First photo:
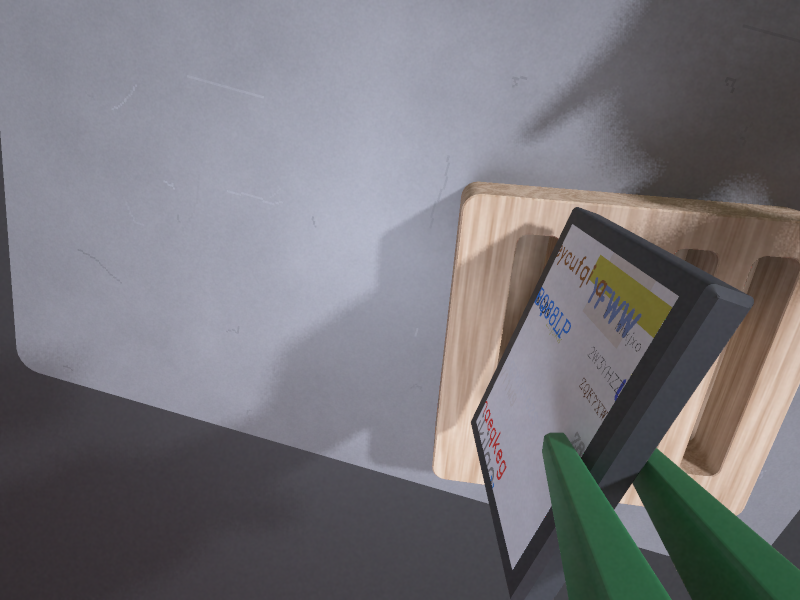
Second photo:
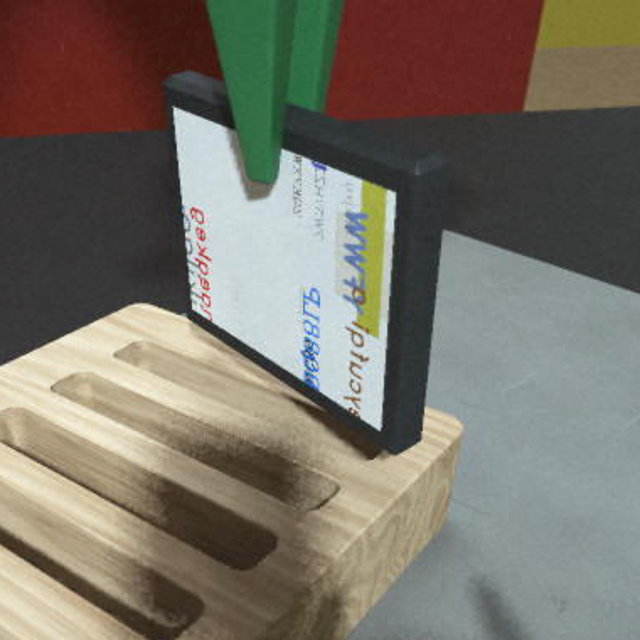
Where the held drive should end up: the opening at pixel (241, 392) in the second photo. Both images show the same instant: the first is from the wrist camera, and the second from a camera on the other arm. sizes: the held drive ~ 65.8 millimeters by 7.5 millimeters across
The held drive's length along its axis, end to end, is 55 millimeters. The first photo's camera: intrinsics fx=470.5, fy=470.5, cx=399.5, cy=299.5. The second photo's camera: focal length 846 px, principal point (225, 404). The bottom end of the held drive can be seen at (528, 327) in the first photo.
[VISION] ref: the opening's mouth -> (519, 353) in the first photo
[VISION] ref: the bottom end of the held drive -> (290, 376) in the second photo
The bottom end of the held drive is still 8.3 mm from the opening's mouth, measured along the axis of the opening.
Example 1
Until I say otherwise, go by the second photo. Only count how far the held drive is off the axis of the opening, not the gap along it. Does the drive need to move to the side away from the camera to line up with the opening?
Yes
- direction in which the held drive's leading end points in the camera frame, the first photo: [0.00, -0.38, 0.93]
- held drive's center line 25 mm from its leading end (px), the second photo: (288, 268)
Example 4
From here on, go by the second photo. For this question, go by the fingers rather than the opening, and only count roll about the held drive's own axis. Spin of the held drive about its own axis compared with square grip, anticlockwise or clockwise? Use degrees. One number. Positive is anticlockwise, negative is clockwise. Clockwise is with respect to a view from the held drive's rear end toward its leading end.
-19
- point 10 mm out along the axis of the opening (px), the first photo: (524, 370)
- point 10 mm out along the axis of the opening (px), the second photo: (242, 352)
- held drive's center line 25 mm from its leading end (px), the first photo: (558, 377)
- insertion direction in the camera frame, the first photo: [0.12, -0.36, 0.92]
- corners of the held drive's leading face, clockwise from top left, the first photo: (574, 210), (593, 217), (490, 423), (474, 418)
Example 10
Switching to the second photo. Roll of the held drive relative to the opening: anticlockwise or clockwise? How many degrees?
15 degrees clockwise
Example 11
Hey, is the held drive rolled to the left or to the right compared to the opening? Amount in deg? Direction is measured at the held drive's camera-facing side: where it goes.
15 degrees left
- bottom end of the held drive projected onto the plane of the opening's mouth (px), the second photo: (288, 410)
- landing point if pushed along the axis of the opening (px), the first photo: (524, 314)
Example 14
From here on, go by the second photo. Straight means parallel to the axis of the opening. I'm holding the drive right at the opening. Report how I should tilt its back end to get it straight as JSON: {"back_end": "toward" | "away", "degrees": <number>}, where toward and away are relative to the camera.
{"back_end": "away", "degrees": 5}
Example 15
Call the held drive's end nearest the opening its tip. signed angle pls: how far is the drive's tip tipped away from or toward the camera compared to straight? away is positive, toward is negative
+5°
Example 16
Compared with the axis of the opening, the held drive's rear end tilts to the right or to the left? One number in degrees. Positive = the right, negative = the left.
-4
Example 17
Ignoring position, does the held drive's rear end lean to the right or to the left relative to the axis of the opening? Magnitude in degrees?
4 degrees left
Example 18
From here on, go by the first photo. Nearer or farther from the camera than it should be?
nearer
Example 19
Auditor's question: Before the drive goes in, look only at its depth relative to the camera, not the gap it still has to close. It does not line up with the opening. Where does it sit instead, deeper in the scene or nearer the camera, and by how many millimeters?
Nearer the camera, 11.3 mm
